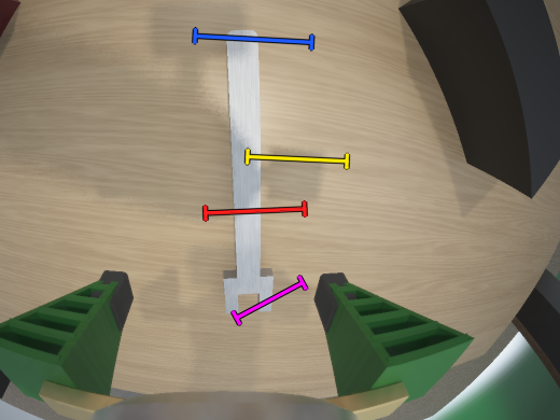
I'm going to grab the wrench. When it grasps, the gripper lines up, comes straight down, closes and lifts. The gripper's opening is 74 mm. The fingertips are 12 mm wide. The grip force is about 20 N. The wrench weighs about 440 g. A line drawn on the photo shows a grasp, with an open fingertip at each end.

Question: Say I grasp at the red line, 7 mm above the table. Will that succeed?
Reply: Yes.
